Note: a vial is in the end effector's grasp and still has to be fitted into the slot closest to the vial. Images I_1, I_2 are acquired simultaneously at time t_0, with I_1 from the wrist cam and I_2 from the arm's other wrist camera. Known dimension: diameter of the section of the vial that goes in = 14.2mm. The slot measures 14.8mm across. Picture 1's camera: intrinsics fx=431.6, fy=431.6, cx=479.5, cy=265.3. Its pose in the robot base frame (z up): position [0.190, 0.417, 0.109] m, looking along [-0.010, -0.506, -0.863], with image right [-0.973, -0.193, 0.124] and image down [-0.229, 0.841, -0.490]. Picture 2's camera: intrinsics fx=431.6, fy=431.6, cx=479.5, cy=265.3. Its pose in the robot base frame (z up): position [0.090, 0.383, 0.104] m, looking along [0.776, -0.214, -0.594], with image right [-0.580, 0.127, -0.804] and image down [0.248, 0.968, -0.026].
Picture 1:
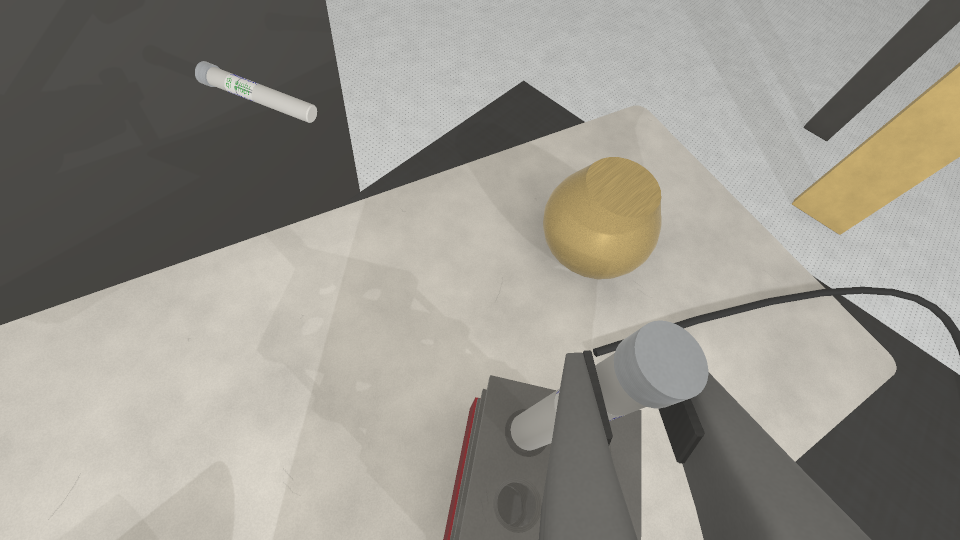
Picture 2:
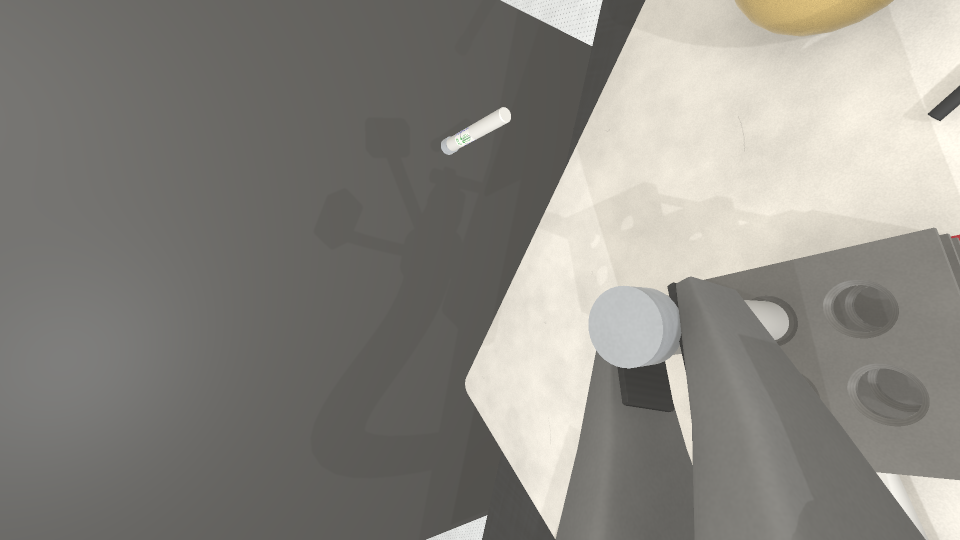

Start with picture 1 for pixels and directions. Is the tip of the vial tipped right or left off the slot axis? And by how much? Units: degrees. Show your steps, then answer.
Tip at [526, 431]
50 mm back along its center line: [579, 405]
If it were straight, that would be at [563, 405]
The difference has a component of 16.2 px right
At about 3.2 px/mm, that's 16.2 / 3.2 = 5.1 mm
Its tail end leans asin(5.1 / 50) = 6° that way, so its tip points left
Answer: Left, 6°
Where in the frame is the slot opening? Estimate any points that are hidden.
[527, 432]
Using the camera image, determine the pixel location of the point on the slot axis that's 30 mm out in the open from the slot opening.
[546, 418]
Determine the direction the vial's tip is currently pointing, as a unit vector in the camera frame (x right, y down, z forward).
[-0.22, 0.49, 0.85]
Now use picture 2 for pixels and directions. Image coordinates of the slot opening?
[767, 321]
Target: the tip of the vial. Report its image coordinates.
[765, 321]
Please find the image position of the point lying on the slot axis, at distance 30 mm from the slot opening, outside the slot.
[729, 325]
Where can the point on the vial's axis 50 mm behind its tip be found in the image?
[711, 323]
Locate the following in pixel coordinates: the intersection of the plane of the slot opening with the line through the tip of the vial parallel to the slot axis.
[766, 321]
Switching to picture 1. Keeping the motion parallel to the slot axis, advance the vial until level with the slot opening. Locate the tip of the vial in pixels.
[526, 431]
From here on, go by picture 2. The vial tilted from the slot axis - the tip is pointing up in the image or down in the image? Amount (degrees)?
Down, 1°
